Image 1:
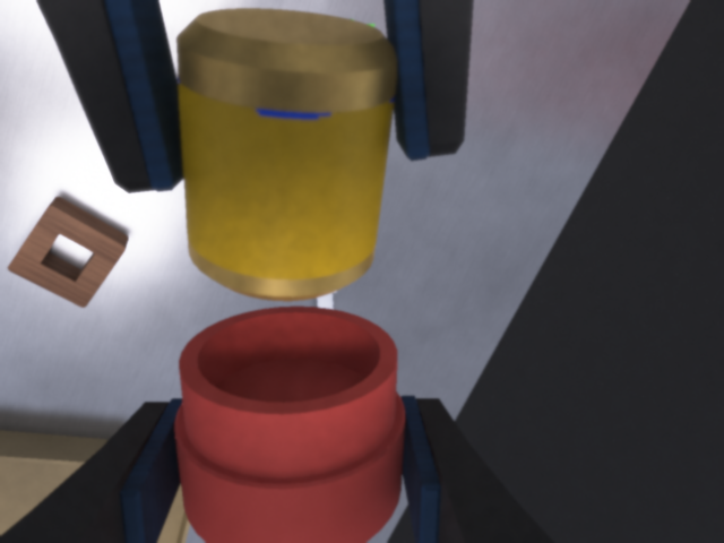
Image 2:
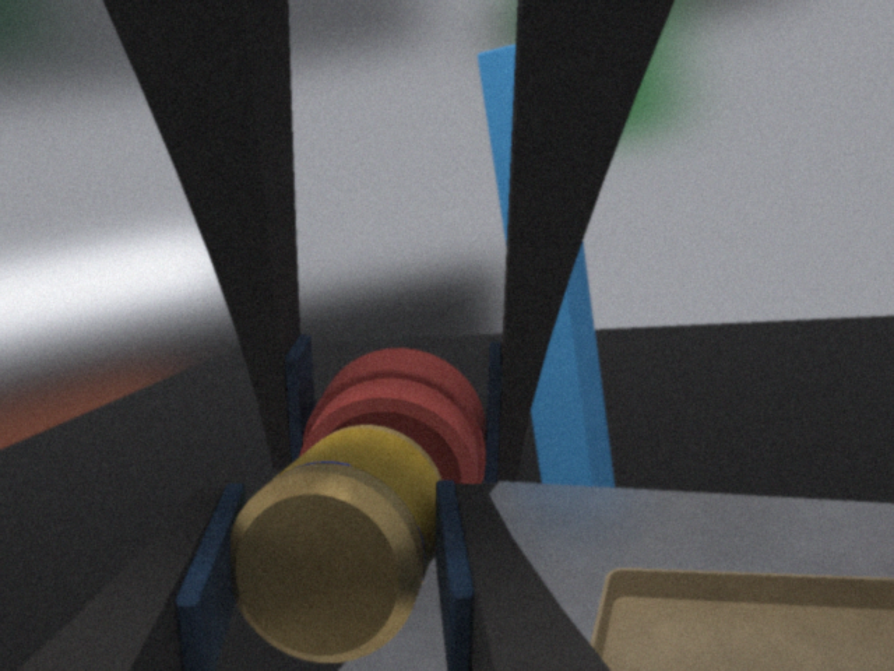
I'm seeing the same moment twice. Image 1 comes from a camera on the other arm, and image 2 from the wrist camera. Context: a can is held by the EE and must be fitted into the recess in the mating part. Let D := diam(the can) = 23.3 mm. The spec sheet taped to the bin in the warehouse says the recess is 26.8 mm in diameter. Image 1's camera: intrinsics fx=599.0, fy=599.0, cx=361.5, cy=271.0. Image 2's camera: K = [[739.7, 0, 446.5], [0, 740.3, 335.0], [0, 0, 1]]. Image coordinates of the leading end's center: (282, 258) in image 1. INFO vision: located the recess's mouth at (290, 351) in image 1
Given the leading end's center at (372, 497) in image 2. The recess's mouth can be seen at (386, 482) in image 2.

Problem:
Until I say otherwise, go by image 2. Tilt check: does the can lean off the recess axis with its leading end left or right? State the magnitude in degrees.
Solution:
7° right
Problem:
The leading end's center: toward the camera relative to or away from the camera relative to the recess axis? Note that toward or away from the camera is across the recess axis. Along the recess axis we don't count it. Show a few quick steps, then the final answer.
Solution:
Image 2: leading end at (372, 497), recess at (386, 482)
Image 1: leading end at (282, 258), recess at (290, 351)
Let g be the gap along the axis, d the offset away from image 2's camera, and s the offset to the right in image 2
s ≈ -1.5 mm
In image 2 it looks 2.7 mm out along the axis: 0.48 g + 0.88 d + 0.01 s = 2.7
In image 1 it looks 11.8 mm out along the axis: 0.88 g + 0.46 d + 0.16 s = 11.8
Solving: g = 16.9 mm, d = -6.1 mm
So: toward
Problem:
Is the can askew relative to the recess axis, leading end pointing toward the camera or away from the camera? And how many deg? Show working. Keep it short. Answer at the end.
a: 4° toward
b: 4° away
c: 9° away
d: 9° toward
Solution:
Leading end at (372, 497)
20 mm back along its center line: (336, 547)
If it were straight, that would be at (348, 574)
The difference has a component of 20.4 px toward the camera
At about 6.87 px/mm, that's 20.4 / 6.87 = 3.0 mm
Its back end leans asin(3.0 / 20) = 9° that way, so its leading end points away from the camera
So: c
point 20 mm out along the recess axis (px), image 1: (286, 222)
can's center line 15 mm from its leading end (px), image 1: (286, 147)
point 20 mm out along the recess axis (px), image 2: (368, 544)
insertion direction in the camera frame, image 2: [0.05, -0.28, 0.96]
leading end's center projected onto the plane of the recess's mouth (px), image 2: (386, 449)
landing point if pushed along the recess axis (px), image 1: (286, 373)
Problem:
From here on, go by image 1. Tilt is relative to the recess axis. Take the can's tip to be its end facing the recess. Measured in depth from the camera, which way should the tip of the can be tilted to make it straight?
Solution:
Toward the camera
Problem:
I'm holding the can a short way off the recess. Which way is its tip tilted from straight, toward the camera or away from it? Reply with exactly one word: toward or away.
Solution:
away
